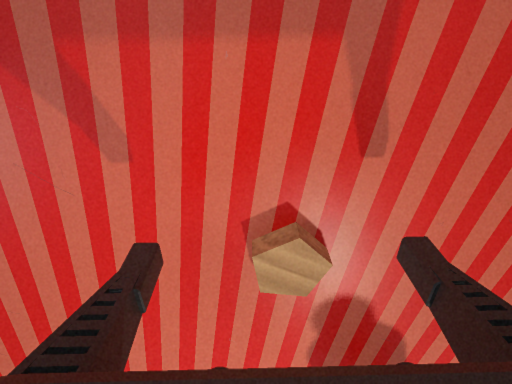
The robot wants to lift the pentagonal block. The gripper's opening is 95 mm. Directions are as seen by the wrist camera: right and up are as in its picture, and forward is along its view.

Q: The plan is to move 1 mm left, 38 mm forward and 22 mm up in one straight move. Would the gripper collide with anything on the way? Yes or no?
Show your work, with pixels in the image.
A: Path of the gripper's tip: [280, 250] to [273, 194]
Height above the table: 31 mm to -13 mm
After 32 mm, a finger hits the table at [390, 195].
Answer: Yes
